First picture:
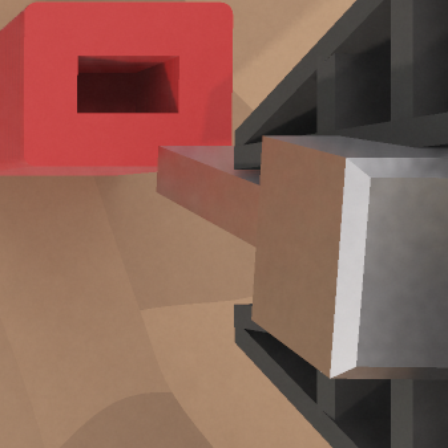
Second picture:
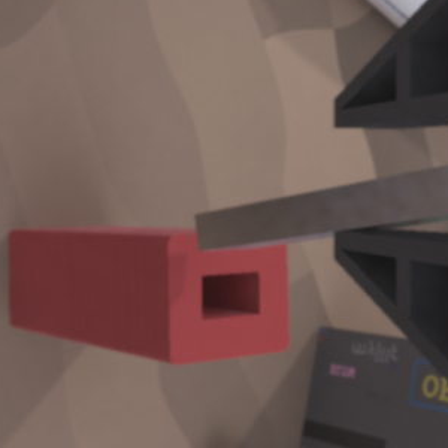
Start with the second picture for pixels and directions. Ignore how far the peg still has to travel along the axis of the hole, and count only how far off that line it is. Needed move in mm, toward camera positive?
-7 mm
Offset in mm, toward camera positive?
7 mm
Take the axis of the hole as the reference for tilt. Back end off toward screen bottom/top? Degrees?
Toward screen top, 8°
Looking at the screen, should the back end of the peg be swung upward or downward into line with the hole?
downward
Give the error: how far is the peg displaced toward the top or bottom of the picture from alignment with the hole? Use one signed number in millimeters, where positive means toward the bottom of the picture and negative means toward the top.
-8 mm
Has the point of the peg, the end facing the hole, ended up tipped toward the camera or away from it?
Toward the camera
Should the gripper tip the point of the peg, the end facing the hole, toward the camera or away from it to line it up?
Away from it
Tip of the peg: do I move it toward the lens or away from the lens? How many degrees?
Away from the lens, 2°
